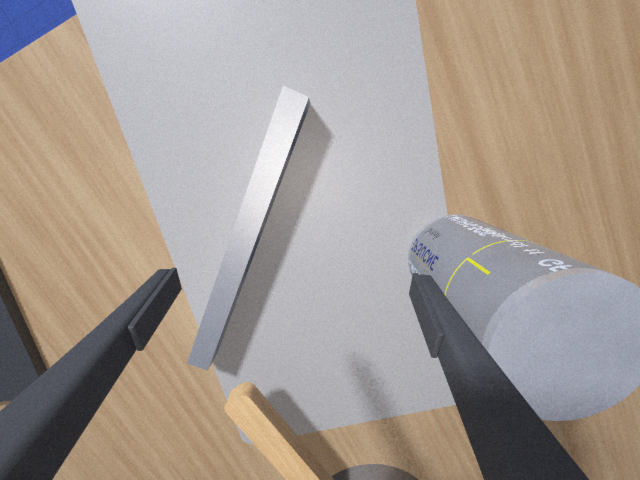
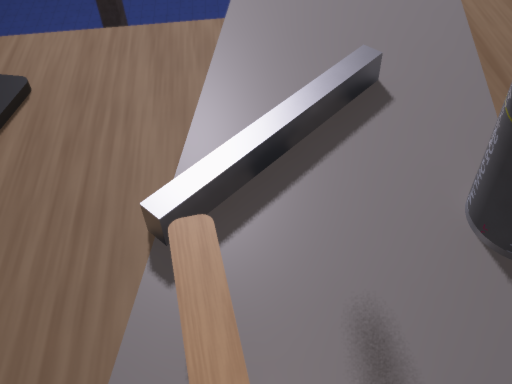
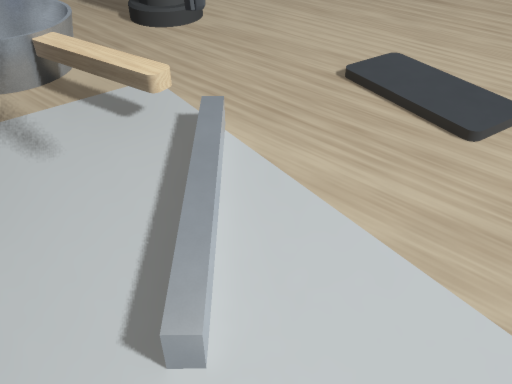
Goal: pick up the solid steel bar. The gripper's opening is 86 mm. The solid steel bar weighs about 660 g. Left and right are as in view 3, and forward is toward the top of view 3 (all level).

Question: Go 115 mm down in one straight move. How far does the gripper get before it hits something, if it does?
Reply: About 97 mm
